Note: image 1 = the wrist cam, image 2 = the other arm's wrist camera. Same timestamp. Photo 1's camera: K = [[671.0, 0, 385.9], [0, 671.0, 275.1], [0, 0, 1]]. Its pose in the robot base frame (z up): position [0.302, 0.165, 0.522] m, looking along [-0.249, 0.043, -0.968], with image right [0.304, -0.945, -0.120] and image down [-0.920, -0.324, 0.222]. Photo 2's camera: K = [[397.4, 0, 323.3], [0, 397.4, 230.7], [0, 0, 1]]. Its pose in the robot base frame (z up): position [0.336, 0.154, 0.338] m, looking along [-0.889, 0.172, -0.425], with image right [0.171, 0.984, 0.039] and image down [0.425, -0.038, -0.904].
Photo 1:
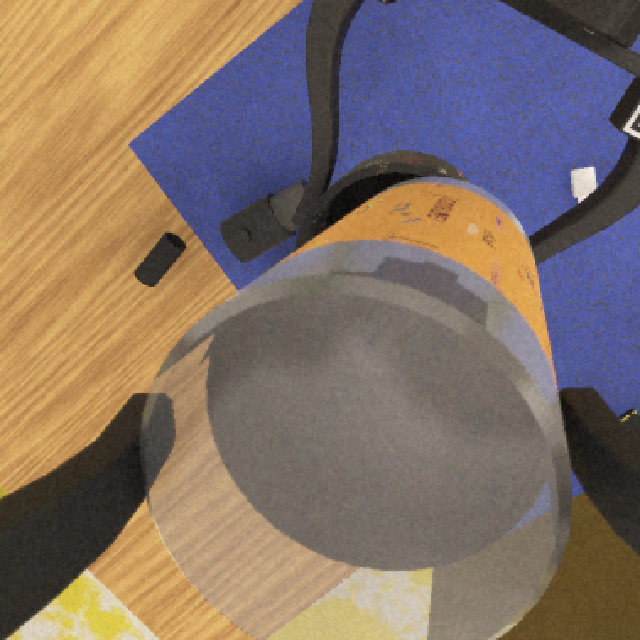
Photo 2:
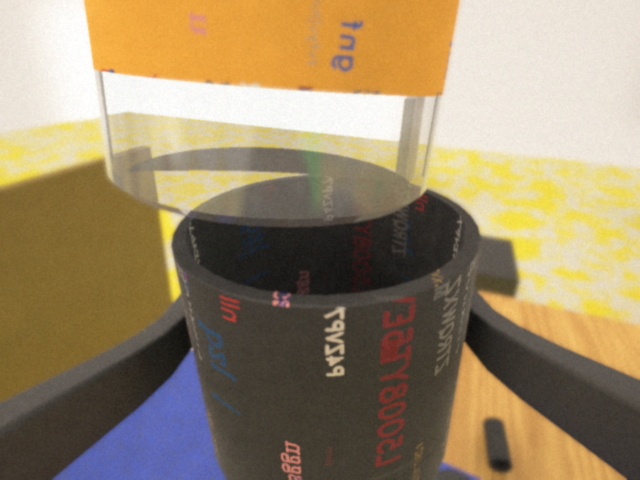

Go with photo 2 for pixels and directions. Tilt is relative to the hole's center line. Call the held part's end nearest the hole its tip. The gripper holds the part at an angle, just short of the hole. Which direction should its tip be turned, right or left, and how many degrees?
Right, 6 degrees
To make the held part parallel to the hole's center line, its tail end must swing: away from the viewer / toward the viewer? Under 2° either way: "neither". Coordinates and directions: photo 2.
Toward
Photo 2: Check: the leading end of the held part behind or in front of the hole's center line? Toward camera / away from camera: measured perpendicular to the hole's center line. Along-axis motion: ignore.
In front
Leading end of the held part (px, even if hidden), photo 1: [435, 274]
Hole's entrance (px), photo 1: [397, 269]
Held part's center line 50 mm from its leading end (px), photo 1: [414, 323]
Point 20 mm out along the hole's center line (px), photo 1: [394, 284]
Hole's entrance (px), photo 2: [325, 217]
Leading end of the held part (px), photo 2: [274, 174]
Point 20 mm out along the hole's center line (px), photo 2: [323, 136]
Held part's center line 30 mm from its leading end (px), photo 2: [279, 16]
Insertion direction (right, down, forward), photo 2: [0.02, 0.90, 0.43]
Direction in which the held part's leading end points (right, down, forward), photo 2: [-0.07, 0.92, 0.38]
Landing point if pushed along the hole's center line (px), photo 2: [279, 231]
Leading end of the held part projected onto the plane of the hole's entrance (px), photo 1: [434, 265]
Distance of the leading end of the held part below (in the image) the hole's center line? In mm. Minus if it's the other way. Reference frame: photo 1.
-2
